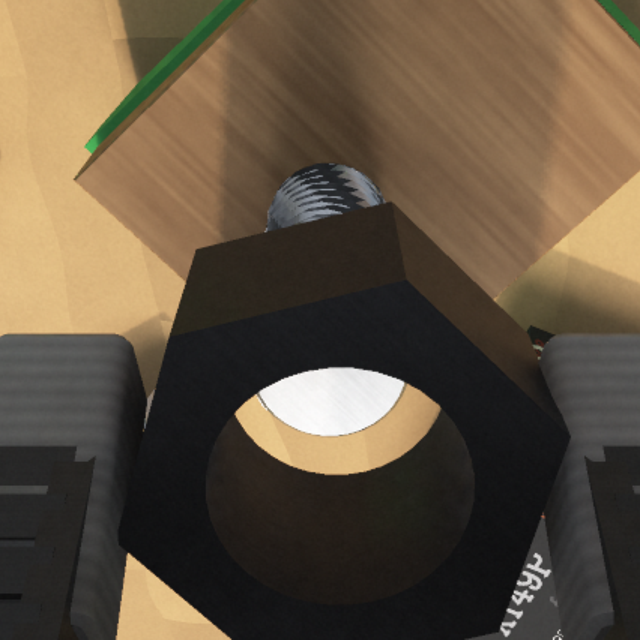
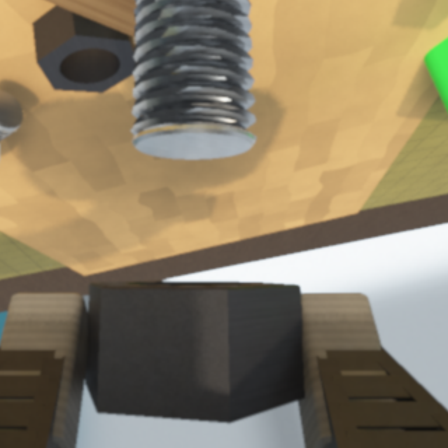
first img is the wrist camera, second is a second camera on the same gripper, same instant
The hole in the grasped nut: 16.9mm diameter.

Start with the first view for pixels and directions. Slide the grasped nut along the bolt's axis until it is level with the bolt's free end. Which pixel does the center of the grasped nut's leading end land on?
(334, 281)
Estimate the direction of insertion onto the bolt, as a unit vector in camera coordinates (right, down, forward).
[0.00, -0.22, 0.98]
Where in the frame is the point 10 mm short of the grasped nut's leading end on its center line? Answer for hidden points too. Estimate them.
(339, 455)
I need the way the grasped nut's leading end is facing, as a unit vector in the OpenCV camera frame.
[0.00, -0.22, 0.98]
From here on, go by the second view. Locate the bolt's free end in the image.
(193, 147)
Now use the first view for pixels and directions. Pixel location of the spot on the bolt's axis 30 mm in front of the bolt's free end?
(333, 604)
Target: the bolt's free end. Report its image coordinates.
(329, 367)
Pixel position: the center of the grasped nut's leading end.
(337, 376)
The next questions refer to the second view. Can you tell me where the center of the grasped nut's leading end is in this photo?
(189, 283)
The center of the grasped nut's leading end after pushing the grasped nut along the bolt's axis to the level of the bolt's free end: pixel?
(189, 161)
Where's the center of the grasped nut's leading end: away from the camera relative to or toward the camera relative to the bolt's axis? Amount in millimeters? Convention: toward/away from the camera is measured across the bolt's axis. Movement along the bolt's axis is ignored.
away, 8.8 mm
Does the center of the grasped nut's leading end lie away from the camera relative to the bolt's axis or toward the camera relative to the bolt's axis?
away
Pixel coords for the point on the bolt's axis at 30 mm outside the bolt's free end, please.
(194, 404)
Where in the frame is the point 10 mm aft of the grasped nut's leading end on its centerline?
(189, 361)
